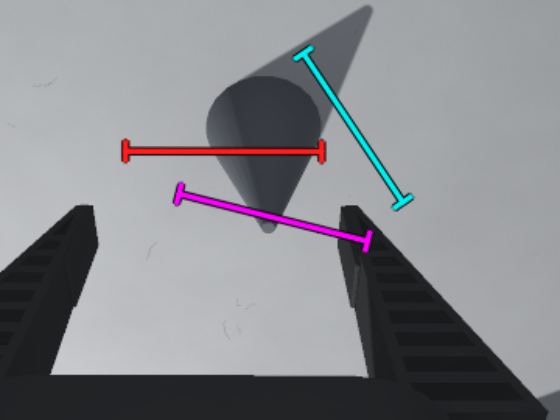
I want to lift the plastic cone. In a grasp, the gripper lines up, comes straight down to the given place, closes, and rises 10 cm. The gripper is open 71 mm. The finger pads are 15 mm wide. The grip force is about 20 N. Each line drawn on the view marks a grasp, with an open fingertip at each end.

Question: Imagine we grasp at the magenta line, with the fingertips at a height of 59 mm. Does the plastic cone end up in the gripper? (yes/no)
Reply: yes
